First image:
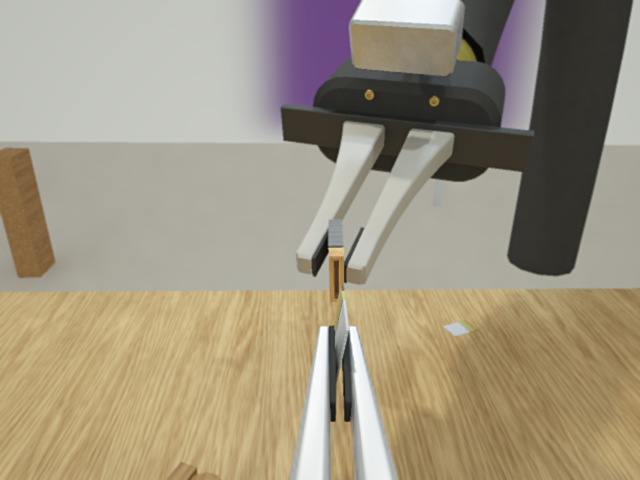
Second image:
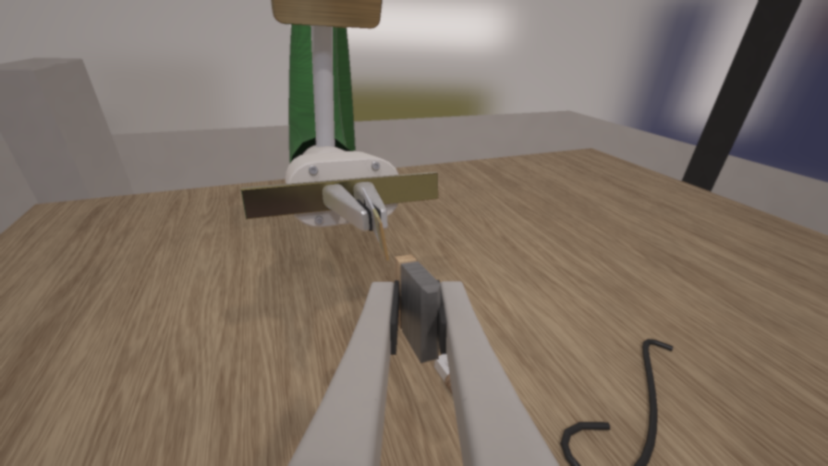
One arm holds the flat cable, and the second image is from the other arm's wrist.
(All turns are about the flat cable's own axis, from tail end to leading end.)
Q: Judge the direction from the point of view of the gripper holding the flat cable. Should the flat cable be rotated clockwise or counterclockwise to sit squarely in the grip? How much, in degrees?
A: Counterclockwise, 10°
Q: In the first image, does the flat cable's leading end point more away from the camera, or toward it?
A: Away
